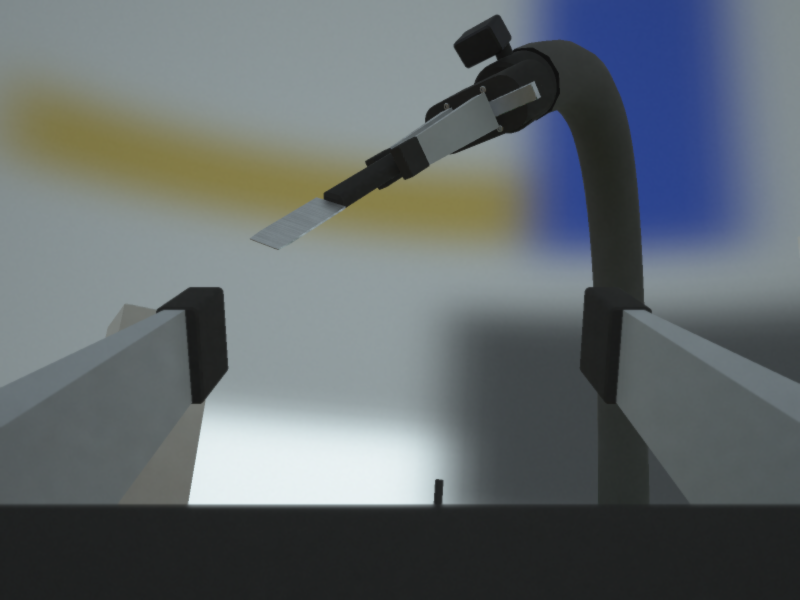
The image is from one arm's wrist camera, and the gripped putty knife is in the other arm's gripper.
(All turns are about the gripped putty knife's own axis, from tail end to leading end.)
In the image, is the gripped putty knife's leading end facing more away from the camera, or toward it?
Toward
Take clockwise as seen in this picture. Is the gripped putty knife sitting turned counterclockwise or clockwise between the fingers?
Clockwise
